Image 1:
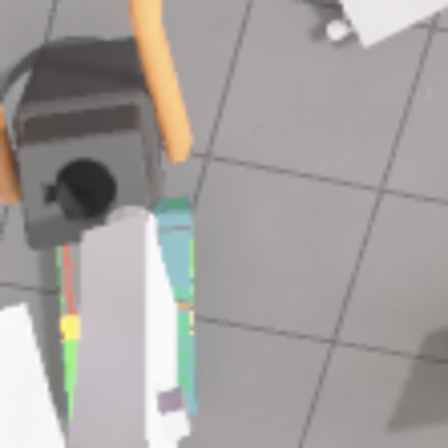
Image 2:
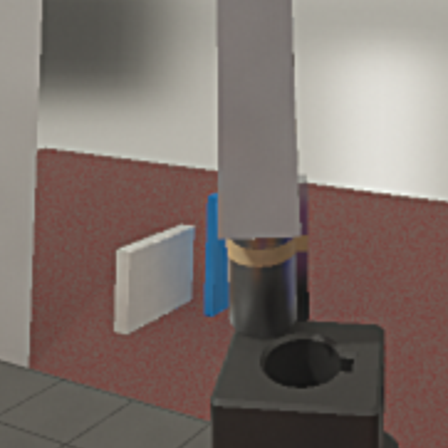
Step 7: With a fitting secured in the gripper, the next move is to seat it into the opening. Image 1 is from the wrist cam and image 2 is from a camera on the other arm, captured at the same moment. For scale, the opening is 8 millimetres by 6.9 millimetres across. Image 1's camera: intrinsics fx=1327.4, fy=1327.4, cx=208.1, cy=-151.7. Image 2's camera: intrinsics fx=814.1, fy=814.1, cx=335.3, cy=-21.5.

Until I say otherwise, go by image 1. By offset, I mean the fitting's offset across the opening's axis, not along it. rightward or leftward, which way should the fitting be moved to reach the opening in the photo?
leftward
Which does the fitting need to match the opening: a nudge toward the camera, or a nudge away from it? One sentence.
It needs a nudge toward the camera.
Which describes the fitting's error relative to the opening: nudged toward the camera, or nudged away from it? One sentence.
It's nudged away from the camera.
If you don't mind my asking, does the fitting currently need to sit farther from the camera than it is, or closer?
closer
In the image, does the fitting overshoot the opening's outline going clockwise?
No.
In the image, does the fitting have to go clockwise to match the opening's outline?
Yes.
